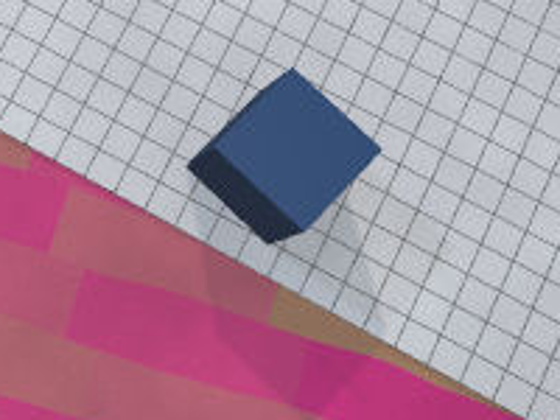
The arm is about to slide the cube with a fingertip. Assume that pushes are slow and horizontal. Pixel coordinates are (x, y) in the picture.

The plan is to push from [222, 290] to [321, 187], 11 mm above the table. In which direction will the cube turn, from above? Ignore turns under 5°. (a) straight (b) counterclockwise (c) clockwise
b
